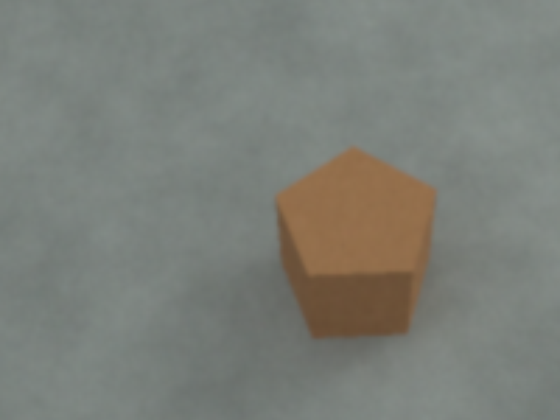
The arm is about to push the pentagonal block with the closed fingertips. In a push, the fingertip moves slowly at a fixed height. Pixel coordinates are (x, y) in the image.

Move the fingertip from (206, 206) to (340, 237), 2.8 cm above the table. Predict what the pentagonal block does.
It slides along with almost no turn.
